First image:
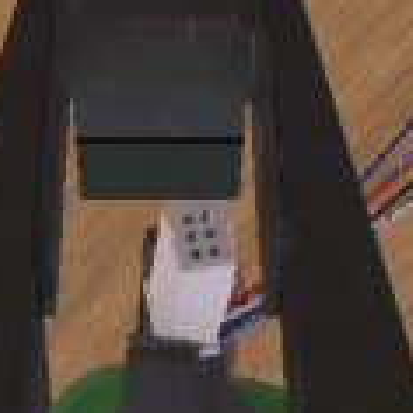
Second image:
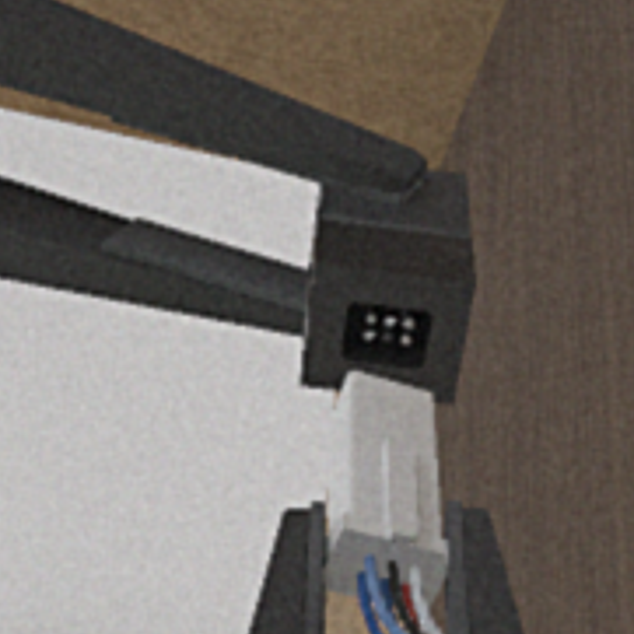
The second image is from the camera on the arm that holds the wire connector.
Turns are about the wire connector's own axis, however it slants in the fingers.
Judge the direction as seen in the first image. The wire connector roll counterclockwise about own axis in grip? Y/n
yes

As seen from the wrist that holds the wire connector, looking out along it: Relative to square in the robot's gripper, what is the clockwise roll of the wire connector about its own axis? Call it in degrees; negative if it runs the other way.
20
